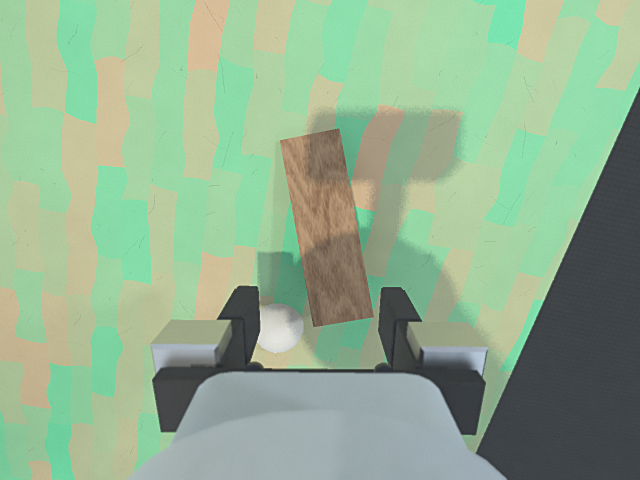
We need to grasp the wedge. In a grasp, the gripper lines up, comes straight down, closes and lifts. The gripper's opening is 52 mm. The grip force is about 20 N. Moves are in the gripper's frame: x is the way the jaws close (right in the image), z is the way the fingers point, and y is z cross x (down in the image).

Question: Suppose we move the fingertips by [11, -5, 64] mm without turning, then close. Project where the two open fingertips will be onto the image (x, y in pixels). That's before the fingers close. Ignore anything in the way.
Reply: [295, 250] and [379, 251]

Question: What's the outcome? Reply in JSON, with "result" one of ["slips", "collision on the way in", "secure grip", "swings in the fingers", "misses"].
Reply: {"result": "secure grip"}

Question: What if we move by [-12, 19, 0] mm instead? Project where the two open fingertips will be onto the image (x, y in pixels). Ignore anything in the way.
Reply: [235, 347] and [350, 348]

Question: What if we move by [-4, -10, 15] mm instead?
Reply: [256, 274] and [366, 275]
